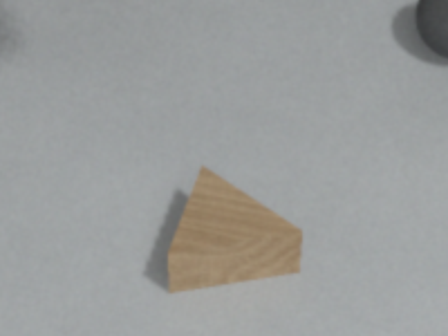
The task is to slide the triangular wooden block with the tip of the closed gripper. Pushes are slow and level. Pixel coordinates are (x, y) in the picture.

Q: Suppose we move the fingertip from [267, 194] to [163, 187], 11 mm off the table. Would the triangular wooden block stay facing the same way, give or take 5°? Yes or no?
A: No

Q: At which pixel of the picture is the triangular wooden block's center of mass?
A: [223, 236]

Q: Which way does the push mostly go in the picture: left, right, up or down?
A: left
